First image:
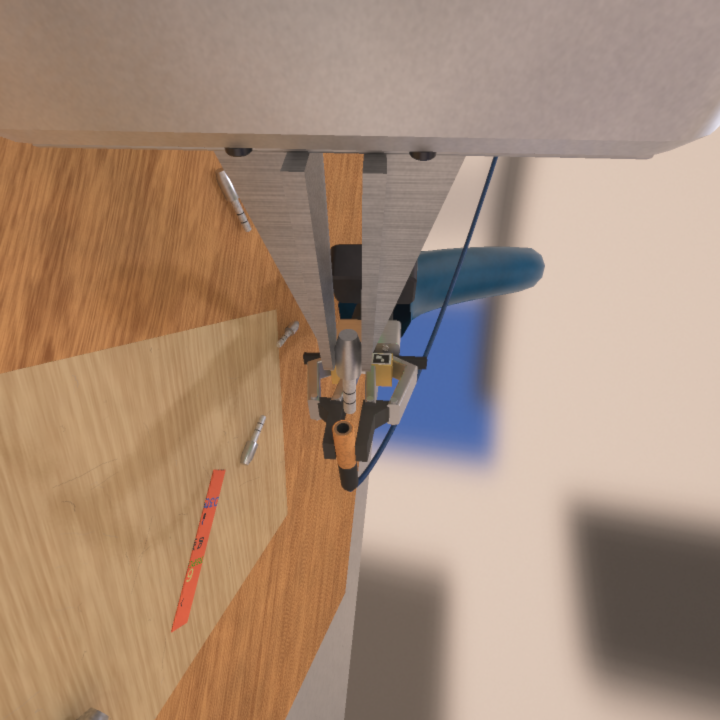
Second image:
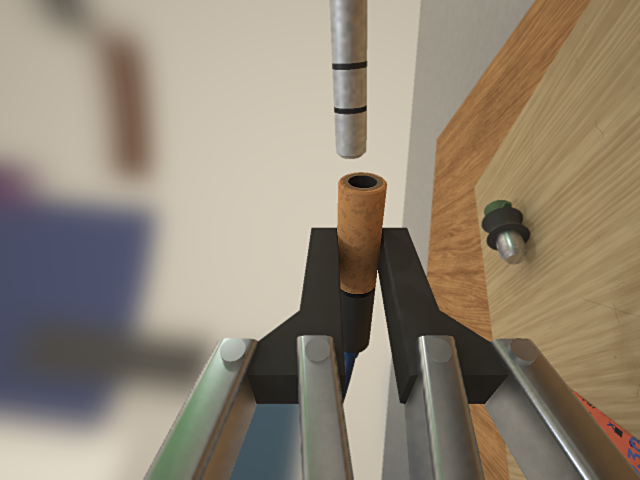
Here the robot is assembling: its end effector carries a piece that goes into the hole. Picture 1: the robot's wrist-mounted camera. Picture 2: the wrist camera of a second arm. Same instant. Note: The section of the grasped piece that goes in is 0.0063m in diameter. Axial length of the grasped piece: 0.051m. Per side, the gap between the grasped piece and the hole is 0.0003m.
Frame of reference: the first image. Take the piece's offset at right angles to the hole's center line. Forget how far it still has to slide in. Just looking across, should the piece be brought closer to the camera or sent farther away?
closer
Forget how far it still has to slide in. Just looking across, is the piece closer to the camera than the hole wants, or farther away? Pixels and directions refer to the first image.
farther away
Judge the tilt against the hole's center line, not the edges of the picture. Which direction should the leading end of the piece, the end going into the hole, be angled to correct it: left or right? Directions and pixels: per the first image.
right
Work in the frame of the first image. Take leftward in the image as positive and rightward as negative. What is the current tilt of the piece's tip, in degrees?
2.5°
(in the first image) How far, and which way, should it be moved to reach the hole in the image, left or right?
4.6 mm left
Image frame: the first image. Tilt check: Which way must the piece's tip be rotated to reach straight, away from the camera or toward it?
The tip must be rotated 3.7° toward the camera.
